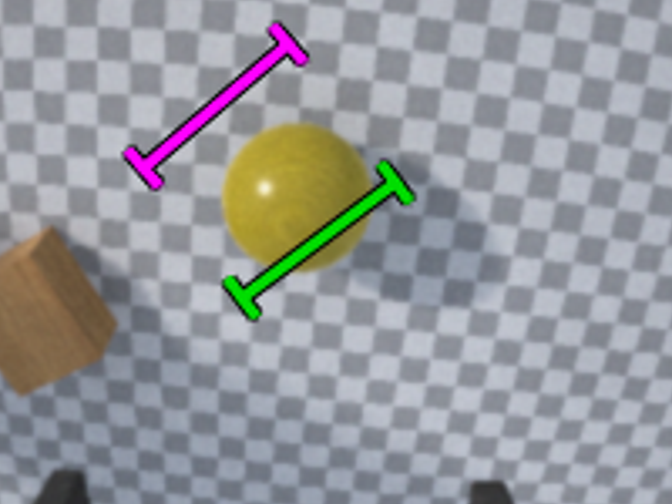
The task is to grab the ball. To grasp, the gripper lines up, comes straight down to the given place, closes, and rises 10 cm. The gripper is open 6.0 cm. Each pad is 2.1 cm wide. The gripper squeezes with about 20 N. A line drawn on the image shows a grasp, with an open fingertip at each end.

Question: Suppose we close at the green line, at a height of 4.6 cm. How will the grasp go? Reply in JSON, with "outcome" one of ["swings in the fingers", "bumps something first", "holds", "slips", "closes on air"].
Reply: {"outcome": "slips"}
